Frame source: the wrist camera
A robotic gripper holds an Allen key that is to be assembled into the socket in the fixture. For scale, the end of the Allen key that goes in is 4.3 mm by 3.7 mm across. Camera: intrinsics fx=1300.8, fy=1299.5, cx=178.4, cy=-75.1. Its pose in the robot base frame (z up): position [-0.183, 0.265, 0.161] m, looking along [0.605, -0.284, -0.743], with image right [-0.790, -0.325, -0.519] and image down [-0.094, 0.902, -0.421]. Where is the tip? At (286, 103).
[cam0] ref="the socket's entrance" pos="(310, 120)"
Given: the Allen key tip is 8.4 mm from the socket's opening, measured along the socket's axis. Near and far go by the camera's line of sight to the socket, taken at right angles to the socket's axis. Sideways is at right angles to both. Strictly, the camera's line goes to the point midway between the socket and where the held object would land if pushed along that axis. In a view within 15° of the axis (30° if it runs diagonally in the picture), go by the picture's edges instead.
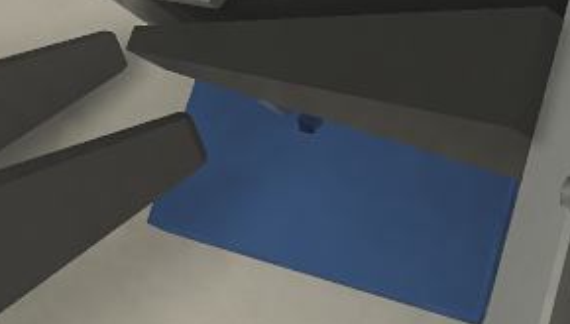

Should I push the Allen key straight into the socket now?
Yes. It's lined up and straight, so push it straight in.

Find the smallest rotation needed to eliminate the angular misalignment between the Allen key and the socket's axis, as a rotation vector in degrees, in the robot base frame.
[0, 0, 0]

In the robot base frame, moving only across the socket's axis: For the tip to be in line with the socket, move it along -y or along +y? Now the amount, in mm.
0 mm

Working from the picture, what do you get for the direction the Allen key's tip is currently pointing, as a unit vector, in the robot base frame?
[0.01, 0.00, -1.00]
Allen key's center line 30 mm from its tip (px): (187, 32)
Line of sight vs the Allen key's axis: 33°
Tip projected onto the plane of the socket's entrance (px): (311, 121)
